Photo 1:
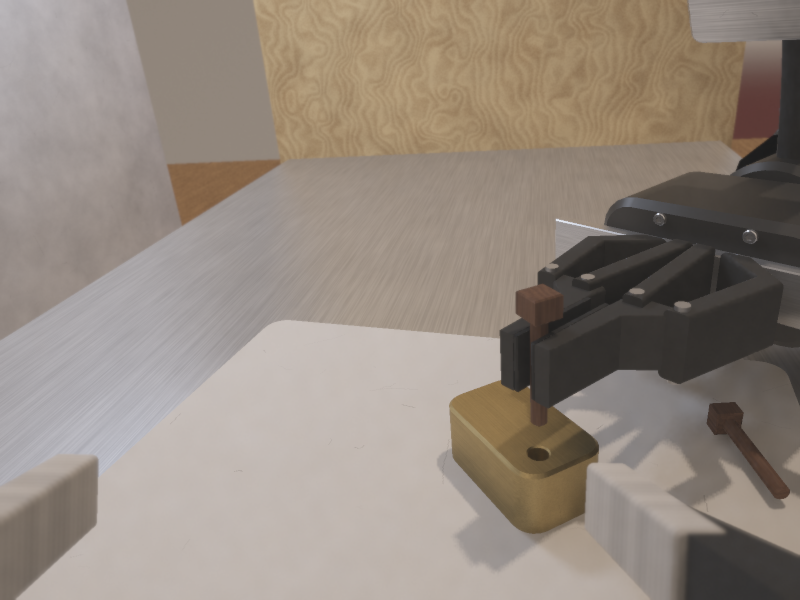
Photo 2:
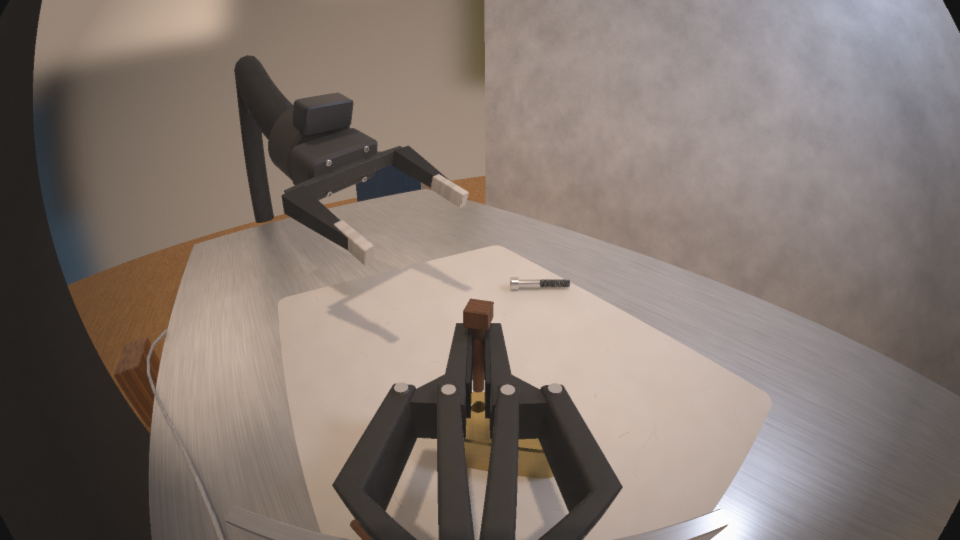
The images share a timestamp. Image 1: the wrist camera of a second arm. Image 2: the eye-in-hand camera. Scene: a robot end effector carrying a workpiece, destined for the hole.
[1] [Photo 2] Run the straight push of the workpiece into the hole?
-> Yes. It's lined up and straight, so guide it straight in.
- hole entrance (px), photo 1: (538, 453)
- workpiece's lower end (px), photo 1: (538, 422)
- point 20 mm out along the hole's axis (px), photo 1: (539, 402)
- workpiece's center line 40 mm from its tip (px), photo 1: (539, 309)
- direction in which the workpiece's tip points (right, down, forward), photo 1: [0.09, 0.91, 0.42]
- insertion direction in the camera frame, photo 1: [0.09, 0.90, 0.42]
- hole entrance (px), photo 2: (478, 406)
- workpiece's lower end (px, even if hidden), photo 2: (478, 389)
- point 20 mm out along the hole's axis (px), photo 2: (478, 377)
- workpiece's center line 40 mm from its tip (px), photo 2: (478, 317)
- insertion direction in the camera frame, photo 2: [0.01, 0.91, 0.42]
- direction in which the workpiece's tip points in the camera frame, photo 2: [0.00, 0.91, 0.42]
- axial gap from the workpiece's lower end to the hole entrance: 12.2 mm
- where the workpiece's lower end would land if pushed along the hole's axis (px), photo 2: (478, 406)
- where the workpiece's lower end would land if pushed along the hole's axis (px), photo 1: (538, 453)
